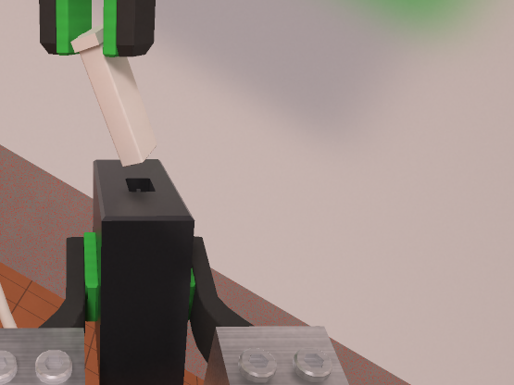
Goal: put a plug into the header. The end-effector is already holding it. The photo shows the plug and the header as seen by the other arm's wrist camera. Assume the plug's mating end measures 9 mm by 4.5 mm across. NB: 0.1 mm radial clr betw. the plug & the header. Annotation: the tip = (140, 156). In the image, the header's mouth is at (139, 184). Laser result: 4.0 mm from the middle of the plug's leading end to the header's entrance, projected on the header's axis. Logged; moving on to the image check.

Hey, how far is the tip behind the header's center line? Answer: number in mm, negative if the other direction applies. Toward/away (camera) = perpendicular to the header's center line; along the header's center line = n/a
+6.1

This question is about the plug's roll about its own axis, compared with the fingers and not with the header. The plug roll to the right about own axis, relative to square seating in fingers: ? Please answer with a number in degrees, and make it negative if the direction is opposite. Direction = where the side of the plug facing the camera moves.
+2

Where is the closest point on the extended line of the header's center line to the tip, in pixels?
(140, 163)

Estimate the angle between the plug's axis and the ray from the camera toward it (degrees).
73

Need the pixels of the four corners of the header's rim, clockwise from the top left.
(125, 178), (149, 178), (155, 191), (129, 191)

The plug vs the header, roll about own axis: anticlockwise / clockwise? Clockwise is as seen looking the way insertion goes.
Clockwise

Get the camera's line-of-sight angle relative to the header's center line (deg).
74

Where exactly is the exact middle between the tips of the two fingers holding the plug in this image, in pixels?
(96, 54)

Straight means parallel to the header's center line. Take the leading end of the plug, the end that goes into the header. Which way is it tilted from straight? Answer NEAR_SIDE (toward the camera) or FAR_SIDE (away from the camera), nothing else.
FAR_SIDE

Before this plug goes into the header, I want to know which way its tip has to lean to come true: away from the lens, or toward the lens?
Toward the lens

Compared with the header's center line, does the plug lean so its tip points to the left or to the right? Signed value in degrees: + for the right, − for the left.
+21

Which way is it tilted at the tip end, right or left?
right

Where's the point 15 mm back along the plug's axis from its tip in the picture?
(114, 82)
